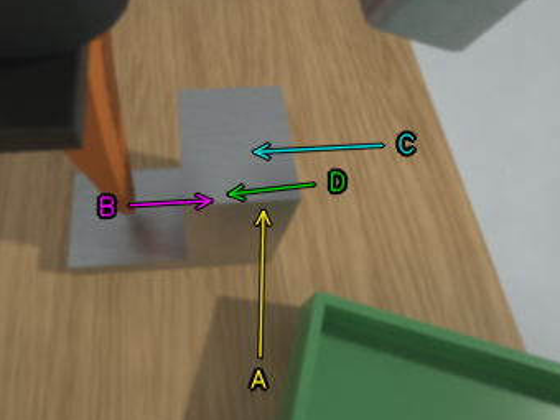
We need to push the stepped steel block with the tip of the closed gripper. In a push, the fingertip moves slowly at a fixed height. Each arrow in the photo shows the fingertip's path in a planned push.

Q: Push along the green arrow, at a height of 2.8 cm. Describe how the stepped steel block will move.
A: It slides along with almost no turn.

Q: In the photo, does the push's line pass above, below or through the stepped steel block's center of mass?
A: Through it

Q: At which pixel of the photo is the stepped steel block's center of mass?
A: (207, 194)

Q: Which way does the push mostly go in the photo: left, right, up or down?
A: left

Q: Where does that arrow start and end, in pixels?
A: From (313, 184) to (229, 194)
